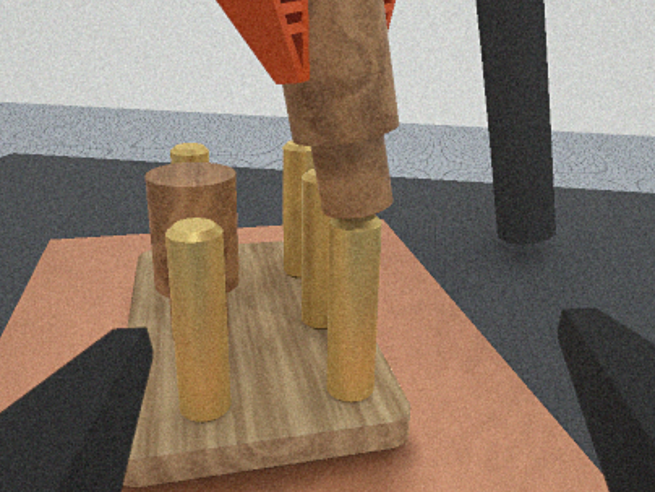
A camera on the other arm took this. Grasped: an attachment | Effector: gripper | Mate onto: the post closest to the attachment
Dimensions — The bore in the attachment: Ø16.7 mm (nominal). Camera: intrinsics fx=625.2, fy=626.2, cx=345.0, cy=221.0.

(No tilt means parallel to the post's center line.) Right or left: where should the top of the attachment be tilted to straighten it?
right
